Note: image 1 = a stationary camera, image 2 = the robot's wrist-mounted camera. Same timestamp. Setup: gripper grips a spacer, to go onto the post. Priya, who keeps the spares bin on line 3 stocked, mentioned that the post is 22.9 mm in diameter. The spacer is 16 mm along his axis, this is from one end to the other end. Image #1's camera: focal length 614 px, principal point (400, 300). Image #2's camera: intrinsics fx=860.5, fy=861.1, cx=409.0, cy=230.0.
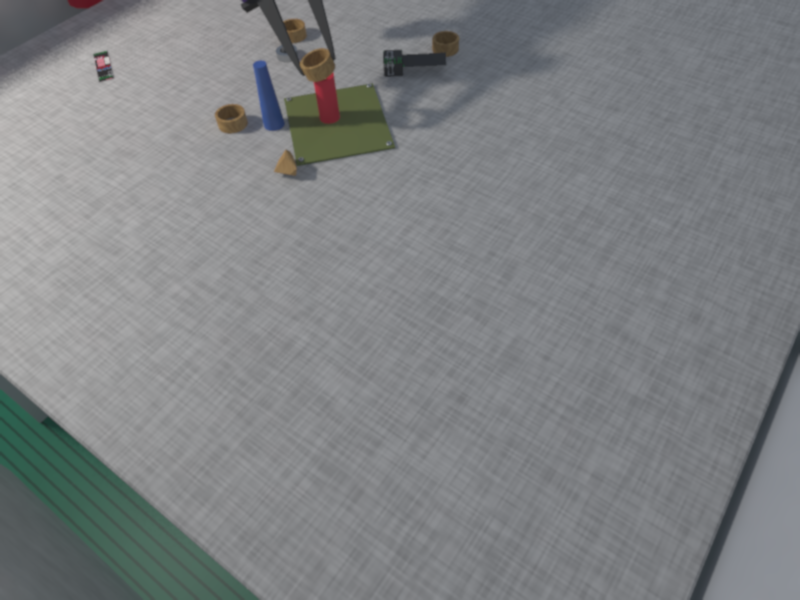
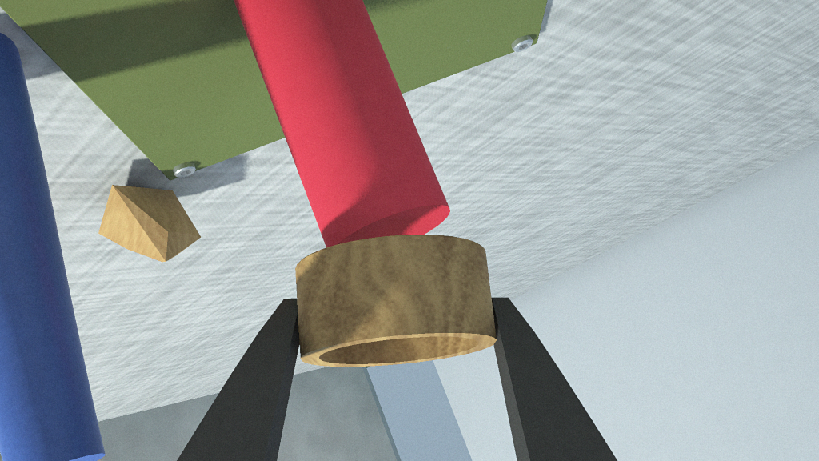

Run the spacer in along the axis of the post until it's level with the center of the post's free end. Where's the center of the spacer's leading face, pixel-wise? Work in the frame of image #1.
(321, 75)
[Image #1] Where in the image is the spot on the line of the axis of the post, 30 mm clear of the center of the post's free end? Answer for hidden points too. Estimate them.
(319, 48)
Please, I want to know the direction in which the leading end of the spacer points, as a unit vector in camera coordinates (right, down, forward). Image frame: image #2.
[-0.09, -0.96, 0.28]
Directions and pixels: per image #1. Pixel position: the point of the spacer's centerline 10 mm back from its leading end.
(317, 63)
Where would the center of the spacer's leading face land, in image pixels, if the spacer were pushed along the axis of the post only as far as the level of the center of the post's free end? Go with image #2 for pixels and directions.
(381, 237)
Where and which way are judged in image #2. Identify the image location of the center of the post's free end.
(390, 233)
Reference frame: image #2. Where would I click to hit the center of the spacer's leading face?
(391, 261)
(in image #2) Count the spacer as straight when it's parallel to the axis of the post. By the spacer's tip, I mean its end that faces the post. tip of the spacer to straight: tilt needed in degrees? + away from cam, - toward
-2°
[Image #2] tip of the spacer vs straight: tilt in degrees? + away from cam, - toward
+2°
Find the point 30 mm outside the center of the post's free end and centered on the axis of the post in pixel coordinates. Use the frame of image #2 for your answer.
(454, 394)
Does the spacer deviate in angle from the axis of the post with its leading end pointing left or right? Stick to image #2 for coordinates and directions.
Right
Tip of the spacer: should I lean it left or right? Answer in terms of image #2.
Left.
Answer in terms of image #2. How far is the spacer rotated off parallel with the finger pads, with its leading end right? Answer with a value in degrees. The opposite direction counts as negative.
-5
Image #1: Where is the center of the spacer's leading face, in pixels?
(321, 71)
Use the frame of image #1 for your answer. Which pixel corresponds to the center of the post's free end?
(323, 75)
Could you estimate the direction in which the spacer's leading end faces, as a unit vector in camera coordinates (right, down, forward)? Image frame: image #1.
[0.31, 0.55, 0.78]
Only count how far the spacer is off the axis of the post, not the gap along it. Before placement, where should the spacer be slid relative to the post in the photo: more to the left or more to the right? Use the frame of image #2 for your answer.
It should be slid more to the right.
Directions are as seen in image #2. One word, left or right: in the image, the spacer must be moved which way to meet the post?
right
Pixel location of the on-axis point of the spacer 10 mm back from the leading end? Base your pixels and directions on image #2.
(396, 317)
